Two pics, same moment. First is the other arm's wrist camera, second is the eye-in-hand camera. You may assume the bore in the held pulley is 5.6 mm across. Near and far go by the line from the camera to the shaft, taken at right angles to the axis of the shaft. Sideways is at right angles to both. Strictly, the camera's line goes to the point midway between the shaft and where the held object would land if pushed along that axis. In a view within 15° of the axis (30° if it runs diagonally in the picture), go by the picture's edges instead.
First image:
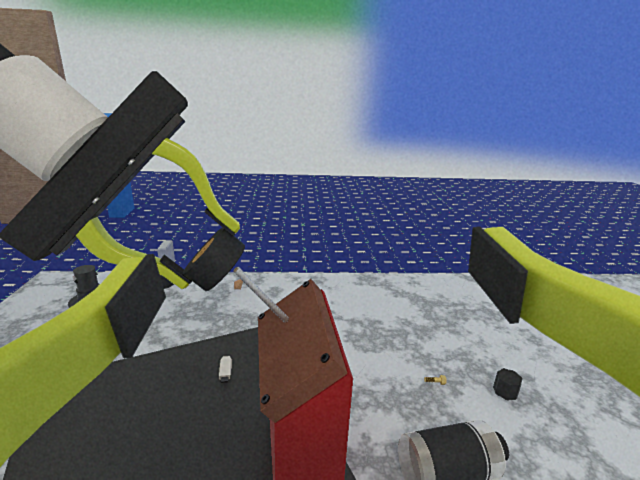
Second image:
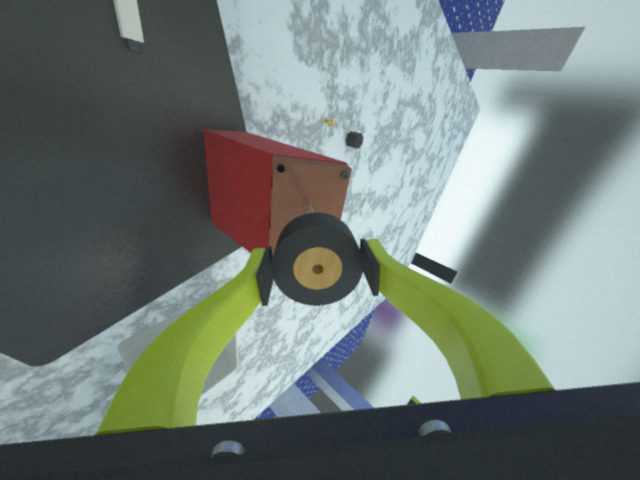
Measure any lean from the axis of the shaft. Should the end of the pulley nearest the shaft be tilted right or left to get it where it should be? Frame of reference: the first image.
left
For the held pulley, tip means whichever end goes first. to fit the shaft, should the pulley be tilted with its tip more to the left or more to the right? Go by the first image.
left
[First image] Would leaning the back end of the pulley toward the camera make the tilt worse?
No
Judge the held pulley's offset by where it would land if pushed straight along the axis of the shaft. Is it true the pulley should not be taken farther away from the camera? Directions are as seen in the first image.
Yes
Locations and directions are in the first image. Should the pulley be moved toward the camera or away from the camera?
toward the camera
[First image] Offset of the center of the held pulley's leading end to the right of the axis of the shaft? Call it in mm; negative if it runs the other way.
-4.6
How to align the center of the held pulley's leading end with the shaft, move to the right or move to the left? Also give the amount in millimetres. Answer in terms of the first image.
right, 4.6 mm
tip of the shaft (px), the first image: (235, 268)
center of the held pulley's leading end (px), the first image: (225, 267)
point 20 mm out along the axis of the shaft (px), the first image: (217, 250)
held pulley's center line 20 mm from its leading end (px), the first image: (204, 250)
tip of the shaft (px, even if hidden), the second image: (323, 247)
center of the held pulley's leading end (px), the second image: (316, 249)
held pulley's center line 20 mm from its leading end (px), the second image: (317, 268)
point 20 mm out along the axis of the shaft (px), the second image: (331, 268)
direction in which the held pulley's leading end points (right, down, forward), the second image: [-0.05, -0.41, 0.91]
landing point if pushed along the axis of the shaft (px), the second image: (314, 245)
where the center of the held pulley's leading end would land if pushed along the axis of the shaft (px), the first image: (230, 272)
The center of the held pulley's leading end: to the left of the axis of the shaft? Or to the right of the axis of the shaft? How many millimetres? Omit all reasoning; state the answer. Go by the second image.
left, 4.3 mm
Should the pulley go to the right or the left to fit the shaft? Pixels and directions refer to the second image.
It should go to the right.
